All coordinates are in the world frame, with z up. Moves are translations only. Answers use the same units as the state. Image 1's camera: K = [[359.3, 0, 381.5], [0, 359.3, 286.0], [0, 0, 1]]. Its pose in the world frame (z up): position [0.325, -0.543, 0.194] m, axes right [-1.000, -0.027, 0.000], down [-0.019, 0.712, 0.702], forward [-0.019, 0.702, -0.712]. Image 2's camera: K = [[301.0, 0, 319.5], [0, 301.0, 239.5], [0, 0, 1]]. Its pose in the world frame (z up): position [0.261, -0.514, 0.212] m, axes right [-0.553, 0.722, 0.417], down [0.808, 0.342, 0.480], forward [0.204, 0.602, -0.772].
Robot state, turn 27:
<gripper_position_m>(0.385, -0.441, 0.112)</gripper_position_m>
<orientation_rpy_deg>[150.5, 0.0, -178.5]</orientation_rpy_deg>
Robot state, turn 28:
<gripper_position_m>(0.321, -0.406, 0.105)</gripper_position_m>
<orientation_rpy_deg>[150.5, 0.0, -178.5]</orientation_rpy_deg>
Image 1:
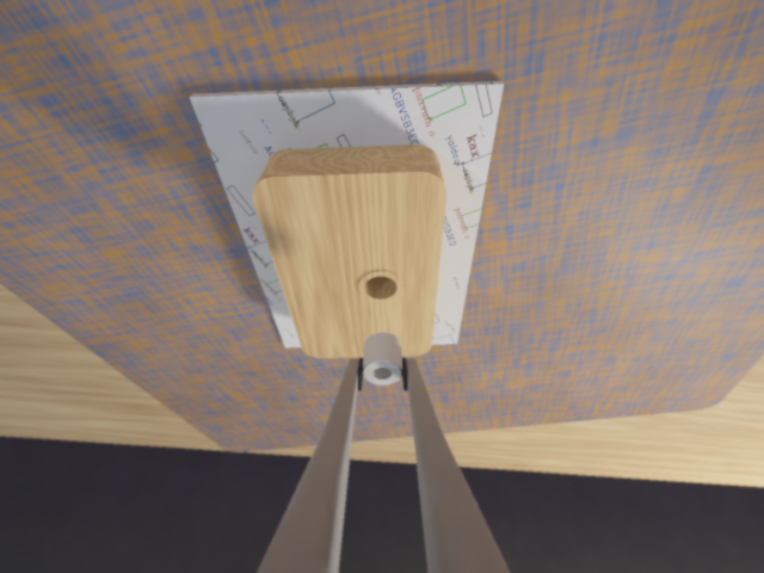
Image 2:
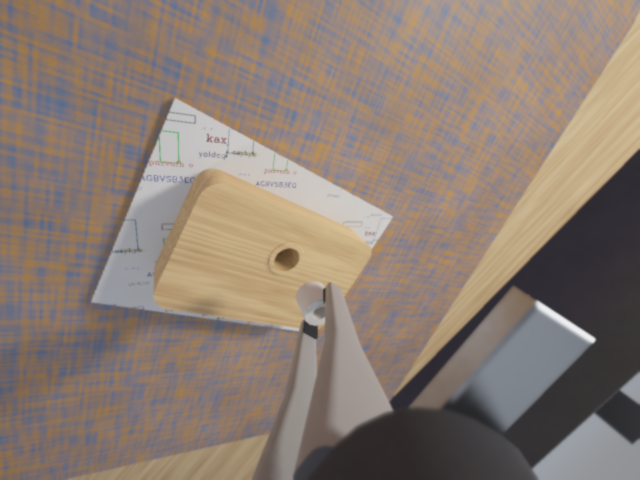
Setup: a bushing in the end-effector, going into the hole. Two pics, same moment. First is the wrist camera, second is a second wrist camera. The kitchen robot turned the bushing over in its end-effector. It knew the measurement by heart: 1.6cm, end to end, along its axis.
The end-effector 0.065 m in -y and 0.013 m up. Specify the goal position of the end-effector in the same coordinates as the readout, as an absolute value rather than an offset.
(0.321, -0.471, 0.118)
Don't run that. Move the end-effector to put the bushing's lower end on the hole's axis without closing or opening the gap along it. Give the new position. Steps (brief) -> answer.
Now at (0.321, -0.406, 0.105)
Move by (0.001, 0.000, 0.000)
x: 0.321 + 0.001 = 0.322
y: -0.406 + 0.000 = -0.406
z: 0.105 + 0.000 = 0.105
So: (0.322, -0.406, 0.105)
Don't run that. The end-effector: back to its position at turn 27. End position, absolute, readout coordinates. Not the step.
(0.385, -0.441, 0.112)
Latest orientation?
[150.5, 0.0, -178.5]
